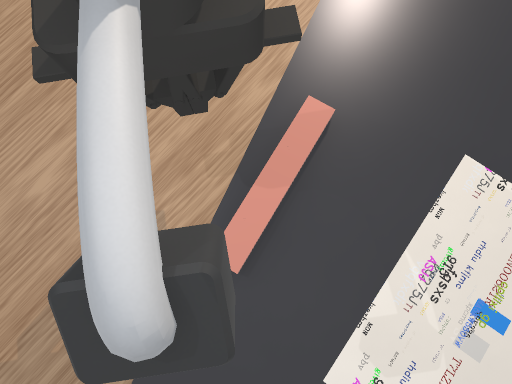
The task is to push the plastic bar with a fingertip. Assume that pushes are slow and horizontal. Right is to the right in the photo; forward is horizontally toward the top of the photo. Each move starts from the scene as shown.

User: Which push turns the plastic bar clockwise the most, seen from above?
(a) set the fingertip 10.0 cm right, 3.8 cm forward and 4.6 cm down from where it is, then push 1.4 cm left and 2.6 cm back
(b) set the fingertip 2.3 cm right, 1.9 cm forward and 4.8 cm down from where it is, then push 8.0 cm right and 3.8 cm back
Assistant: (b)

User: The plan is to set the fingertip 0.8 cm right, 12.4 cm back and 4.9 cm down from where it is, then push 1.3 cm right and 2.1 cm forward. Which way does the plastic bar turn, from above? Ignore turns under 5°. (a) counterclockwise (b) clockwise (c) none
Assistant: c

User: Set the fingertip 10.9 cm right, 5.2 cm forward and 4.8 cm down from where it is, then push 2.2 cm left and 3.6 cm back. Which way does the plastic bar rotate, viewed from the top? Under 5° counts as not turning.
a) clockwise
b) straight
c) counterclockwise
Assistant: b

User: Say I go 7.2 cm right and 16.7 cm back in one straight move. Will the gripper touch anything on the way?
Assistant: No.

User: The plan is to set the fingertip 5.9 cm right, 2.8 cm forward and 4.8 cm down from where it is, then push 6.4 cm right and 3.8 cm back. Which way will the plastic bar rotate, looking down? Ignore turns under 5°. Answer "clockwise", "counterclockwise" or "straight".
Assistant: clockwise

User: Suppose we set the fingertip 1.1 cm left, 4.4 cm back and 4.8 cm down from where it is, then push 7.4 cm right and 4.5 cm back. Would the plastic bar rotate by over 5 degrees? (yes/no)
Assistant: yes

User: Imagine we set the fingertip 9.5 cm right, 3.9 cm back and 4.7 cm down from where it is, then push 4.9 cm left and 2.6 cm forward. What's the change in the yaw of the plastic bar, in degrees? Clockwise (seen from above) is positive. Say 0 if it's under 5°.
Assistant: -38

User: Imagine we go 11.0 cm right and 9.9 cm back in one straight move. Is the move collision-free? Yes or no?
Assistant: Yes

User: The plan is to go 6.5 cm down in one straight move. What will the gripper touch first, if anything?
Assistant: The table

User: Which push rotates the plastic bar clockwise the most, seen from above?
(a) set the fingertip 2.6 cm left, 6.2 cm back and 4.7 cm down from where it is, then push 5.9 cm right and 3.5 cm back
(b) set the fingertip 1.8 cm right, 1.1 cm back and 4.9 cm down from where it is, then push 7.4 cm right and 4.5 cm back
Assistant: (b)

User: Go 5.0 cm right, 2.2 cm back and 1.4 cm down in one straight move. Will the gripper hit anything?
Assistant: No
